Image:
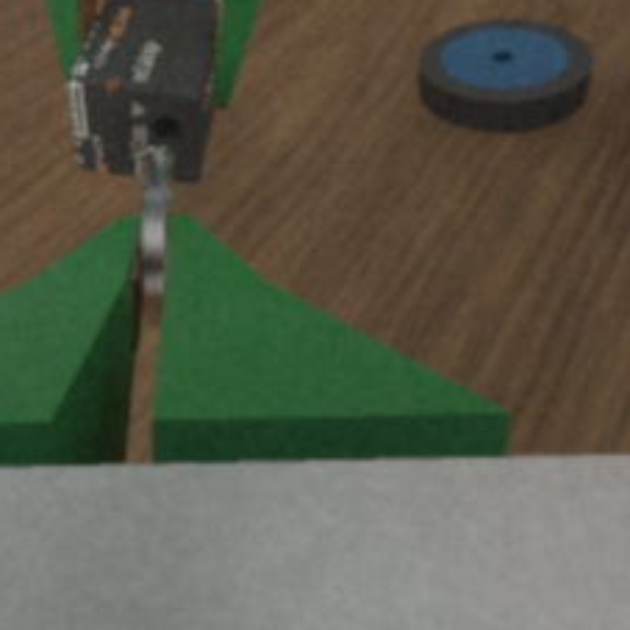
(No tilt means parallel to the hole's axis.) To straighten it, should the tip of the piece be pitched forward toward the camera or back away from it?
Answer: The tip should be pitched back away from the camera.
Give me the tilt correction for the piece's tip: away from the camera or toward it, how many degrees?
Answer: Away from the camera, 9°
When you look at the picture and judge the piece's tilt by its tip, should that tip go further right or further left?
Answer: The tip should go further right.
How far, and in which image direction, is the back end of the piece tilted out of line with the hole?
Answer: 13° to the right
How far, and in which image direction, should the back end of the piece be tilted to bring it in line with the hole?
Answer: 13° to the left
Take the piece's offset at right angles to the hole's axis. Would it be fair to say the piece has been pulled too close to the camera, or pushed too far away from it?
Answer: pulled
